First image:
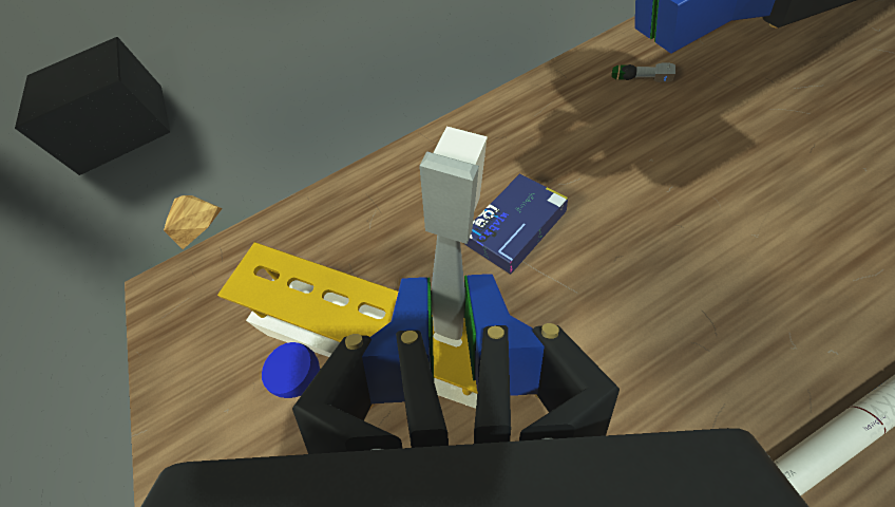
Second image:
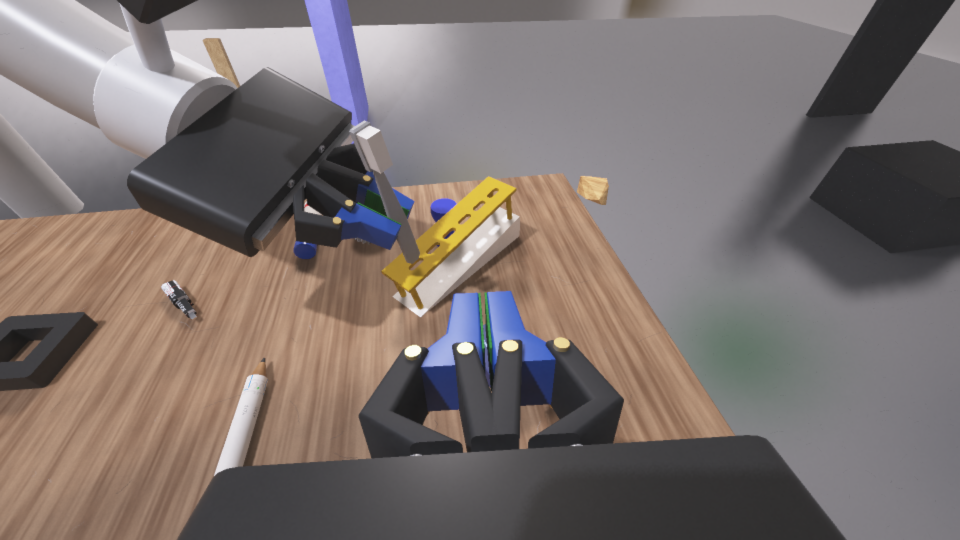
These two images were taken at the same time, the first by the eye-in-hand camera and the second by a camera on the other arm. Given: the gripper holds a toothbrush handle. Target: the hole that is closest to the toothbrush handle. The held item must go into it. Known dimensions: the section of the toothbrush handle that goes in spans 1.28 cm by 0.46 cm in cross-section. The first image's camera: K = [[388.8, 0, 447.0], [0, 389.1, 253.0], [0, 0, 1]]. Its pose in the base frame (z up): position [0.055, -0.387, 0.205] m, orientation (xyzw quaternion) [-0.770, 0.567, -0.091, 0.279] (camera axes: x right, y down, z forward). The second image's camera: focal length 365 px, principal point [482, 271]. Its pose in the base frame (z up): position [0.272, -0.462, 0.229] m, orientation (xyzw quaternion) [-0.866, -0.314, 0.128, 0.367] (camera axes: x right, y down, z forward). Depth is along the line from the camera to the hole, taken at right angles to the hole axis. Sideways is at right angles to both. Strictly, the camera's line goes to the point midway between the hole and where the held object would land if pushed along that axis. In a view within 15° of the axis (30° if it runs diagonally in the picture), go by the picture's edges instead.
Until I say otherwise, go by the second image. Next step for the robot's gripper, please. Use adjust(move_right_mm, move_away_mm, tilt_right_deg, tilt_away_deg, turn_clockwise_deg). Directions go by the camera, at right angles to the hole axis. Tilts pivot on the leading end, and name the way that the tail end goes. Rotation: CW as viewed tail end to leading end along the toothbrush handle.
adjust(0.0, 0.1, 0, 0, 0)
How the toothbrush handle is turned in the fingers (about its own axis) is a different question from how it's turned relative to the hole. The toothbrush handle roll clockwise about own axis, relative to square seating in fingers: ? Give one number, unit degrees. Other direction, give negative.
+23.1
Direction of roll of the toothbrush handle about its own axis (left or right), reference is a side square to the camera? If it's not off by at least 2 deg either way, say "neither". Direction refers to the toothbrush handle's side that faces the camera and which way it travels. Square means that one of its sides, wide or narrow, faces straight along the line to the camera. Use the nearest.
right
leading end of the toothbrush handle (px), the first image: [447, 334]
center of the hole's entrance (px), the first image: [447, 337]
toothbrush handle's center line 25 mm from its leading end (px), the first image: [448, 315]
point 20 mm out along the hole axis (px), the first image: [447, 323]
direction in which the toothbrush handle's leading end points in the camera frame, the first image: [0.00, 0.48, 0.87]
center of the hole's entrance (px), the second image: [416, 263]
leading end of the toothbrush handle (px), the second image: [414, 260]
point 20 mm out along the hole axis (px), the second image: [409, 246]
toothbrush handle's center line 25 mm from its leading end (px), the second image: [405, 237]
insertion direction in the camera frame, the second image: [0.11, 0.60, 0.79]
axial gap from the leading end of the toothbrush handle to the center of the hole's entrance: 4.4 mm
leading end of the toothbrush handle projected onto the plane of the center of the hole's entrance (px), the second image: [416, 263]
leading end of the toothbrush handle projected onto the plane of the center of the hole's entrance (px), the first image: [447, 337]
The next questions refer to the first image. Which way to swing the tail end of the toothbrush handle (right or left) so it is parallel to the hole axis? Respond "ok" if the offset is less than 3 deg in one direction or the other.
ok
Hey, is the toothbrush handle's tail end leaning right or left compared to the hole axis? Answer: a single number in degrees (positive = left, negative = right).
0.0
